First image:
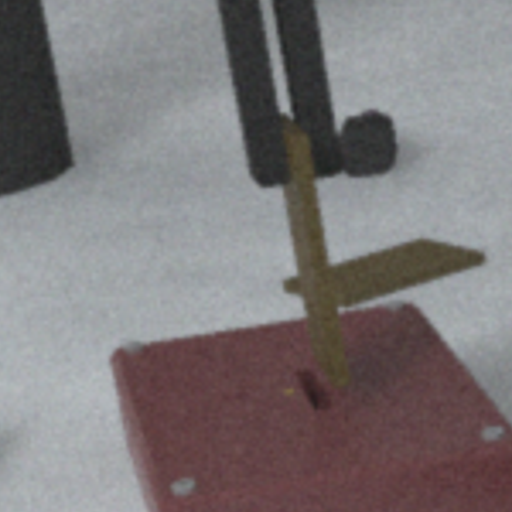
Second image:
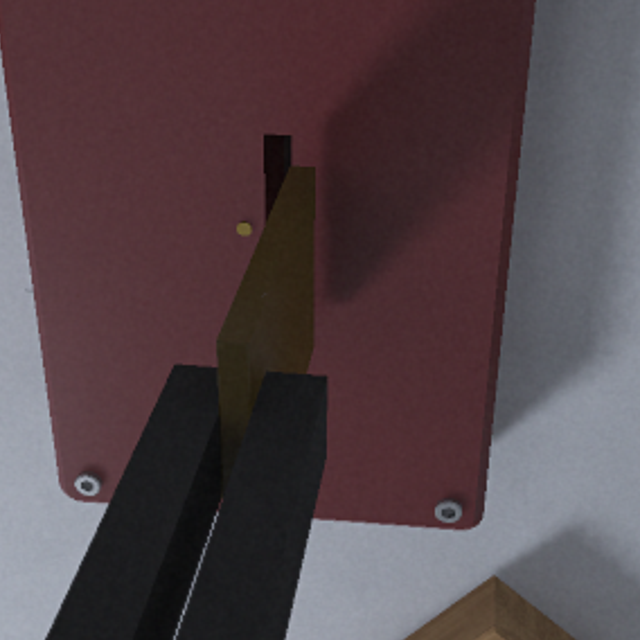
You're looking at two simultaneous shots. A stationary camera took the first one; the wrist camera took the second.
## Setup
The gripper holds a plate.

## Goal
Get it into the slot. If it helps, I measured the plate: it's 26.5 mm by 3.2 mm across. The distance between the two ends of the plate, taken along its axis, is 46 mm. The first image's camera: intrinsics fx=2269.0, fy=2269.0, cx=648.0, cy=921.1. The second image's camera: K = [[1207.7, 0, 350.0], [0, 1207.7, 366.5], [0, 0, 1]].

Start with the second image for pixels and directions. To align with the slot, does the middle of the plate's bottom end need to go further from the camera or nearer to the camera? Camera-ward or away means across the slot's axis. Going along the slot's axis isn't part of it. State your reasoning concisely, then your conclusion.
The second image: tip at [302, 260], slot at [278, 230]
The first image: tip at [331, 369], slot at [313, 389]
Let g be the gap along the axis, d the offset away from the second image's camera, and s the offset to the right in the second image
s ≈ 4.2 mm
In the second image it looks 2.7 mm out along the axis: 0.45 g + 0.89 d - 0.03 s = 2.7
In the first image it looks 3.2 mm out along the axis: 0.96 g - 0.29 d - 0.05 s = 3.2
Solving: g = 3.9 mm, d = 1.2 mm
Answer: Nearer
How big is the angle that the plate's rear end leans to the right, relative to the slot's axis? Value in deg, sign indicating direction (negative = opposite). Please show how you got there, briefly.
Tip at [302, 260]
30 mm back along its center line: [263, 376]
If it were straight, that would be at [269, 382]
The difference has a component of 7.0 px to the left
At about 8.99 px/mm, that's 7.0 / 8.99 = 0.8 mm
Its rear end leans asin(0.8 / 30) = 2° that way, so its tip points to the right
Answer: -2
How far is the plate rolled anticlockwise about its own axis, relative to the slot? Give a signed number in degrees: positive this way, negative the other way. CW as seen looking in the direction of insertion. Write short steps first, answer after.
Across its tip, its midline runs from [291, 259] to [314, 261]
Matched to the slot, that would run from [291, 259] to [314, 261]
So it's rolled about 0°
Answer: 0
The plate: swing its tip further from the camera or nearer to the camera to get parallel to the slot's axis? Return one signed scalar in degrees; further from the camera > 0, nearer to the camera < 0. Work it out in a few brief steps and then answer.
If it were straight, the plate would be seen about 28° from end-on
It's seen about 27° from end-on
Its rear end leans 28 - 27 = 1° nearer to the camera, so its tip points further from the camera
Answer: -1
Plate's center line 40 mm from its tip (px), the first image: [293, 158]
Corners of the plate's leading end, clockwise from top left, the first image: [312, 354], [328, 351], [351, 386], [334, 389]
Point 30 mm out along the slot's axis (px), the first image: [288, 234]
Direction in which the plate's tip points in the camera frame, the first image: [0.10, 0.86, 0.50]
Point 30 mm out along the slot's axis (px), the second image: [241, 344]
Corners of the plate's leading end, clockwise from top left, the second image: [290, 165], [315, 166], [314, 347], [291, 346]
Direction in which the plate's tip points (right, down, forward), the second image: [0.11, -0.51, 0.86]
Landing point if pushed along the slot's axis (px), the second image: [306, 247]
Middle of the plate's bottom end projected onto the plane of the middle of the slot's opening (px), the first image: [334, 389]
